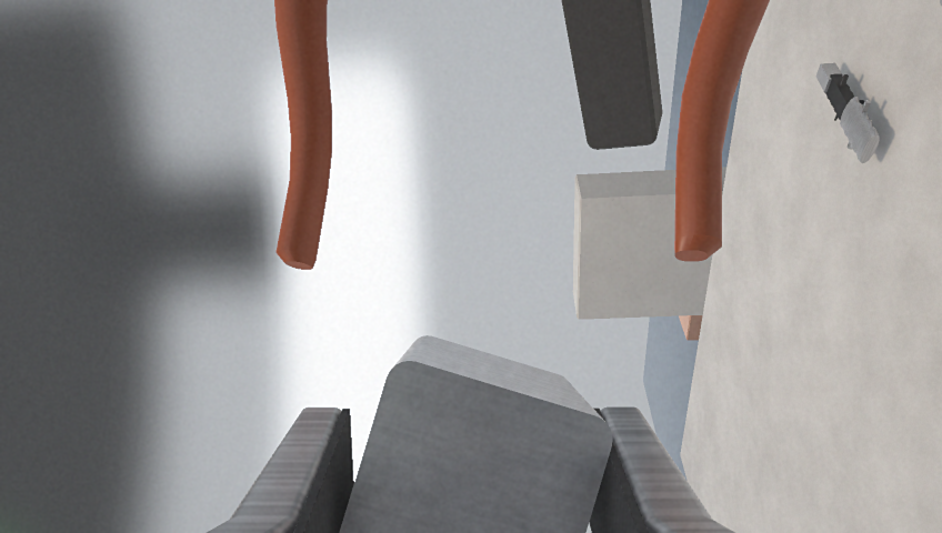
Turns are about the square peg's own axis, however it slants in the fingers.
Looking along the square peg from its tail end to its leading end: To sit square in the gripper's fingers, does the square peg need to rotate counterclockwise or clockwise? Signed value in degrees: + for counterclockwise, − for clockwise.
17
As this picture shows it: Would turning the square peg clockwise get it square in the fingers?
no
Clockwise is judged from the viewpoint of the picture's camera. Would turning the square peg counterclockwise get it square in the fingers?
yes
